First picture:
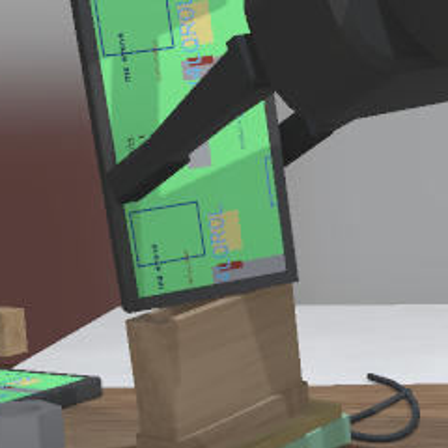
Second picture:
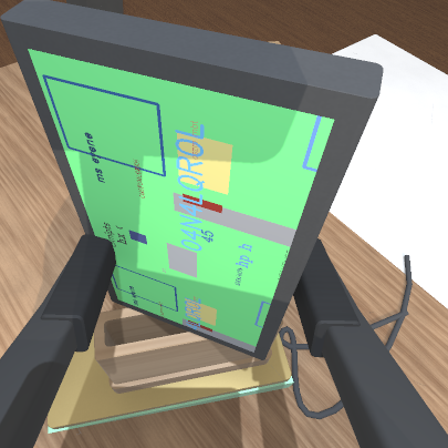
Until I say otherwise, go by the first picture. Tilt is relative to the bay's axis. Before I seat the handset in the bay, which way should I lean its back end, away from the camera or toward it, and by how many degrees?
Toward the camera, by 1.9 degrees.
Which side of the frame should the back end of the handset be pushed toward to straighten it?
Right
